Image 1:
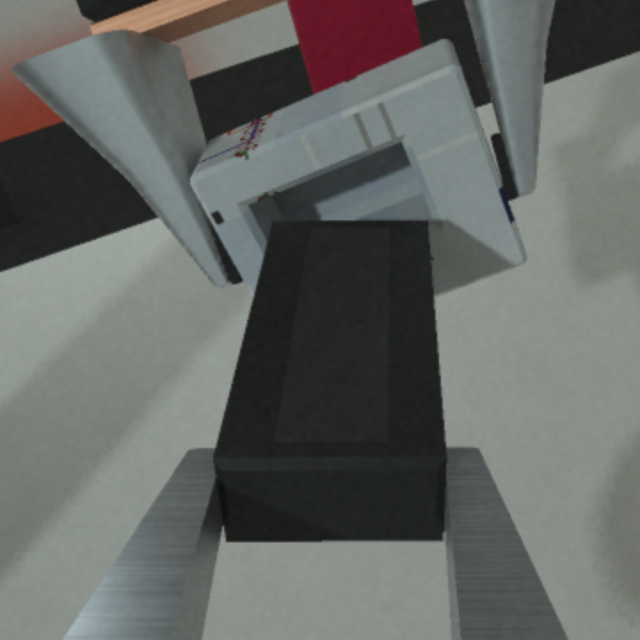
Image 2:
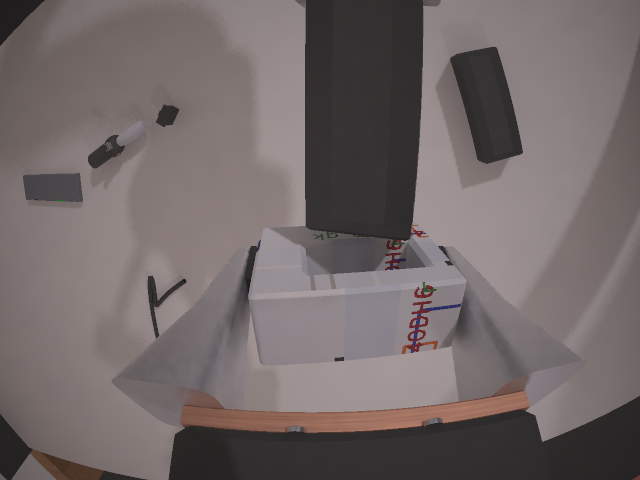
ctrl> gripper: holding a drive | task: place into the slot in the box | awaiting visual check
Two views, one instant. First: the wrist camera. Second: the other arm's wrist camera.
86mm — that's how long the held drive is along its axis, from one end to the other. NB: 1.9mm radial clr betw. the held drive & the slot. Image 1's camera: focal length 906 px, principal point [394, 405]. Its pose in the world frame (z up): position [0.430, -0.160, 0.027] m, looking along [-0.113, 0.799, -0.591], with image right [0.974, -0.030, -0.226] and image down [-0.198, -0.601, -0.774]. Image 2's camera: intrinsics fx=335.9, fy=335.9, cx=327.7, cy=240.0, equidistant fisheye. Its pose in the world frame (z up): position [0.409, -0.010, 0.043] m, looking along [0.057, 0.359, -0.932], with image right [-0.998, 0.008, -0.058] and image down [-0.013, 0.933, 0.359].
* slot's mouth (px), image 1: [342, 217]
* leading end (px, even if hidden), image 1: [351, 253]
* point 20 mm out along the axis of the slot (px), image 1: [339, 252]
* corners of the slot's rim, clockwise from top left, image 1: [247, 208], [401, 144], [435, 227], [287, 284]
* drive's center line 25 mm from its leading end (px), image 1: [347, 307]
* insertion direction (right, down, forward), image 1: [-0.02, -0.55, 0.84]
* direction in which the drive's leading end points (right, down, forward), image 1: [0.00, -0.58, 0.81]
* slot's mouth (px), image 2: [363, 253]
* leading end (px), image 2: [361, 227]
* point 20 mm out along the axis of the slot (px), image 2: [365, 196]
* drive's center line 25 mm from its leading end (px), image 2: [364, 155]
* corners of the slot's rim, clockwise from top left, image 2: [305, 243], [407, 237], [428, 264], [308, 272]
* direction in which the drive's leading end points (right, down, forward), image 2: [-0.01, 0.92, 0.38]
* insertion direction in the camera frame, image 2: [0.01, 0.91, 0.42]
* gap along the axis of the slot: 6.5 mm
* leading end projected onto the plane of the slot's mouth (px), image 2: [360, 245]
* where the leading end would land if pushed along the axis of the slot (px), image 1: [352, 241]
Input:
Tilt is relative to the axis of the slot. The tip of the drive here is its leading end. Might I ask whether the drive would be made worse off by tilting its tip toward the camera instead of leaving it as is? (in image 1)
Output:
Yes
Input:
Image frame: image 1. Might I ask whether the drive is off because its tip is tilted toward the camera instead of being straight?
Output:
Yes
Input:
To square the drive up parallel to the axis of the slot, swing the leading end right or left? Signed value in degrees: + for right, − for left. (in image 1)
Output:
0
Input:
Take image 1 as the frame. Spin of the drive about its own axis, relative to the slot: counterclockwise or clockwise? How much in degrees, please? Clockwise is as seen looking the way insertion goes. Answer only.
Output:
22 degrees clockwise
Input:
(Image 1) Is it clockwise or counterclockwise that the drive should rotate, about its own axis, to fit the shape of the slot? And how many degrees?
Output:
22 degrees counterclockwise
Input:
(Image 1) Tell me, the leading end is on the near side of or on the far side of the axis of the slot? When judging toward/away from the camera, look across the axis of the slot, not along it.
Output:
far side
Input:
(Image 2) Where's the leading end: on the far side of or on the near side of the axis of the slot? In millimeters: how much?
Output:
6.3 mm to the far side
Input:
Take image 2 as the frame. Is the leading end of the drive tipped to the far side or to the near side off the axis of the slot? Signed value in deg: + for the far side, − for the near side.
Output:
-2
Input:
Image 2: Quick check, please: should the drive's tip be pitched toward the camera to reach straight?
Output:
No
